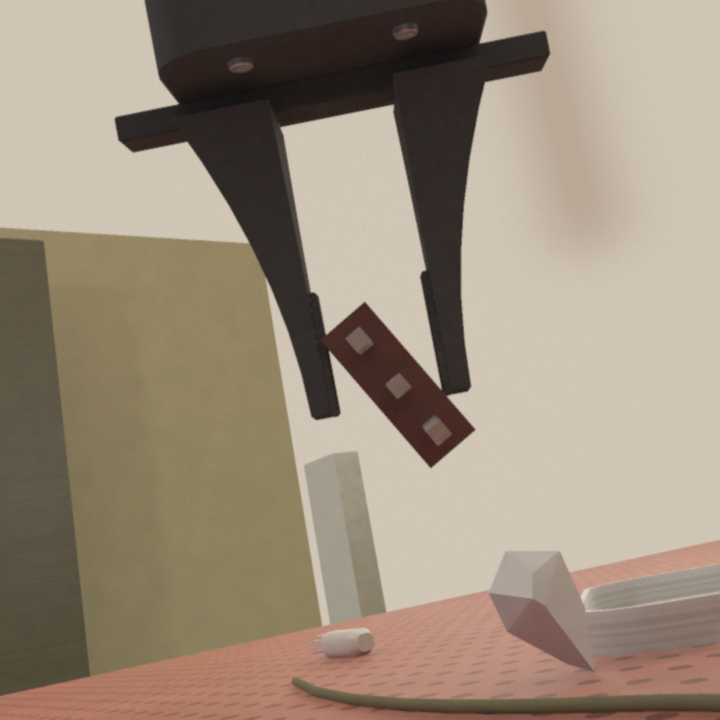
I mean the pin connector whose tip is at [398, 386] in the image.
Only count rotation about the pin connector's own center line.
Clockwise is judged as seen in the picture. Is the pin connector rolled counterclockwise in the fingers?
Yes
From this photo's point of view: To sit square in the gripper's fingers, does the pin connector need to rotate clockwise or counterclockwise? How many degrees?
Clockwise, 30.0 deg
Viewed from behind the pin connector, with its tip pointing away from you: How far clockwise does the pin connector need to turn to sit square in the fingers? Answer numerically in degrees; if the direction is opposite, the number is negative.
-30.0
